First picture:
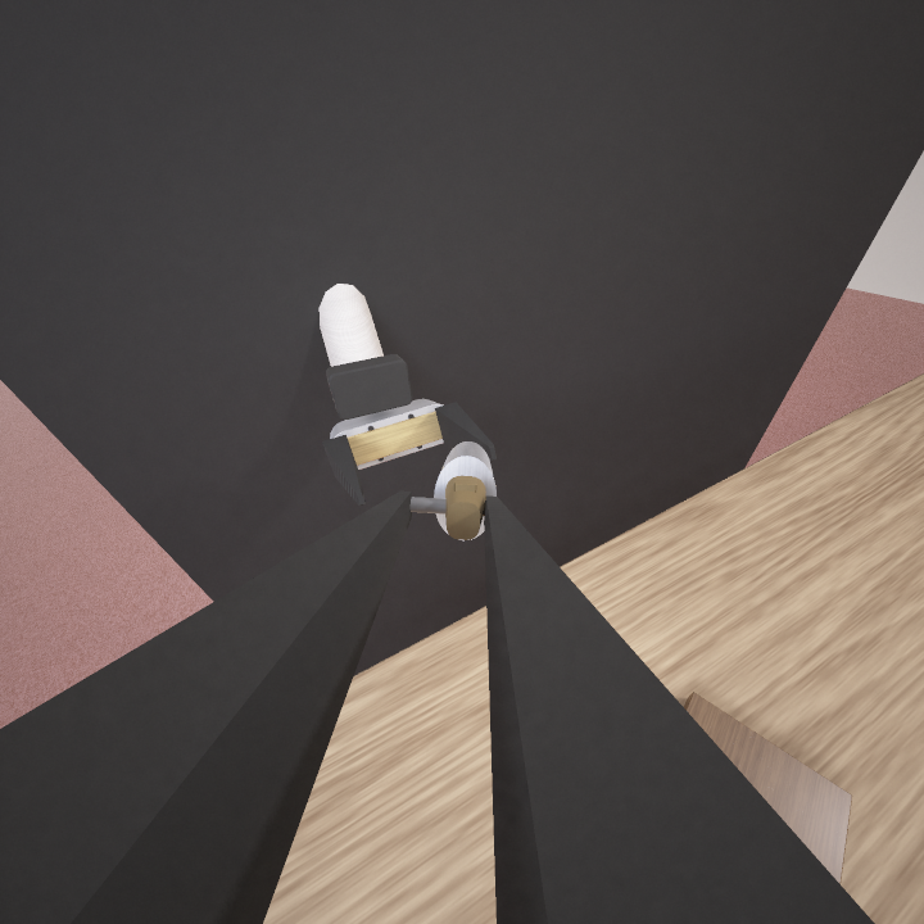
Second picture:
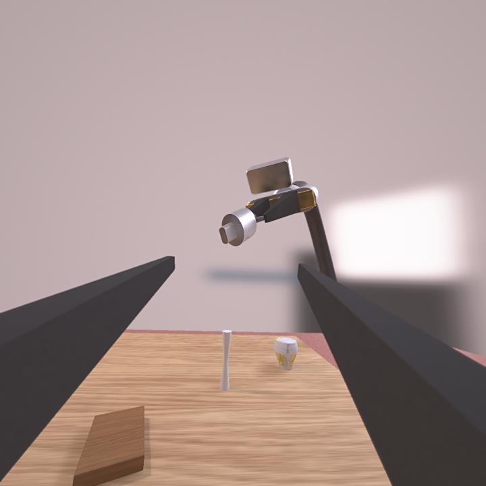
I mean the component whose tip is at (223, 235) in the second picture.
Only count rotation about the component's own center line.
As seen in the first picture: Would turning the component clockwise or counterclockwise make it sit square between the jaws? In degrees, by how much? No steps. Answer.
0 deg

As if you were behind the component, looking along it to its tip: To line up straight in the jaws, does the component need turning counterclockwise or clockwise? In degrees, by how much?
0 deg

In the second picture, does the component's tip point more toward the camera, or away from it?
Toward
